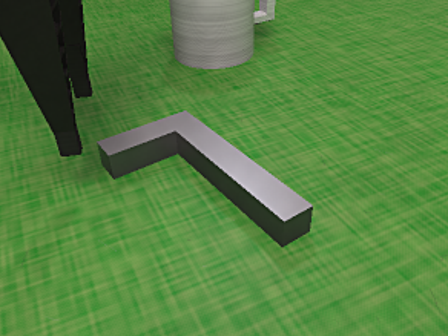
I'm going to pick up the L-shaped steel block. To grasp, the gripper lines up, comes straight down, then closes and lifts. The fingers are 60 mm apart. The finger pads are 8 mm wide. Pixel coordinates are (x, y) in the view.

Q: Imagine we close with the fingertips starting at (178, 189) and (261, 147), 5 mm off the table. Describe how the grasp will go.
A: It's held firmly, and lifts cleanly.
